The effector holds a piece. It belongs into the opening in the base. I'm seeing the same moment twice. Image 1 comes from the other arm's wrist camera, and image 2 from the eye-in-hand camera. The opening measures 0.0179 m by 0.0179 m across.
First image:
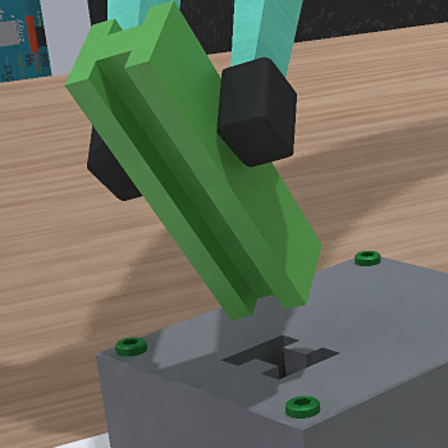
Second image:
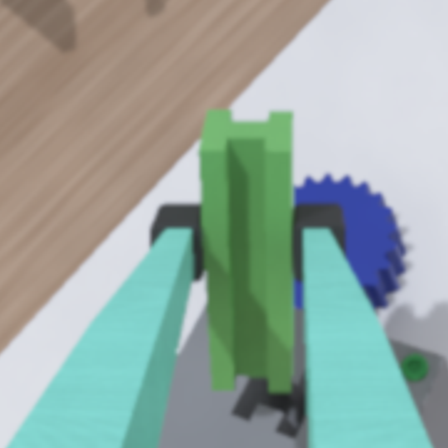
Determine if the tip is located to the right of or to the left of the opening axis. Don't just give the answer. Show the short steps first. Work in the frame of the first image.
Tip at (276, 282), opening at (280, 356)
Gap along the axis ≈ 16.7 mm
Pushed straight in, it lands at (284, 357)
Its miss has a component of 3.1 px right
Scale that way ≈ 4.78 px/mm
Offset = 3.1 / 4.78 = 0.6 mm
Answer: Right
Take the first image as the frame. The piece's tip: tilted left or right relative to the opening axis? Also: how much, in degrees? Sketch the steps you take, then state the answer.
Tip at (276, 282)
50 mm back along its center line: (148, 87)
If it were straight, that would be at (252, 28)
The difference has a component of 107.2 px left
At about 5.51 px/mm, that's 107.2 / 5.51 = 19.5 mm
Its back end leans asin(19.5 / 50) = 23° that way, so its tip points right
Answer: Right, 23°
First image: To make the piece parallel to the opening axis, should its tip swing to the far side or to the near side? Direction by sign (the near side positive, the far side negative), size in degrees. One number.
20
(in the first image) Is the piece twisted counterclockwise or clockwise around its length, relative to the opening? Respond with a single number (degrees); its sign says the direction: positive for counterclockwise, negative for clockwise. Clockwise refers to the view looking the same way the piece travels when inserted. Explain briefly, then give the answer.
Across its tip, its midline runs from (240, 289) to (314, 274)
Matched to the opening, that would run from (248, 274) to (306, 289)
So it's rolled about 28° counterclockwise
Answer: 28
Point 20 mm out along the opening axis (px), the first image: (272, 265)
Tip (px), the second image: (253, 365)
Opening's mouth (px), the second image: (278, 394)
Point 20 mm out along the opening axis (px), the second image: (253, 362)
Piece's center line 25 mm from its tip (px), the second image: (251, 276)
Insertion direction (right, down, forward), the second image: [0.27, 0.56, 0.78]
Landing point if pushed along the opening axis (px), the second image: (274, 392)
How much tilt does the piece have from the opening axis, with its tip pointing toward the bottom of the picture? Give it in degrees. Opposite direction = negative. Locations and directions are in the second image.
26
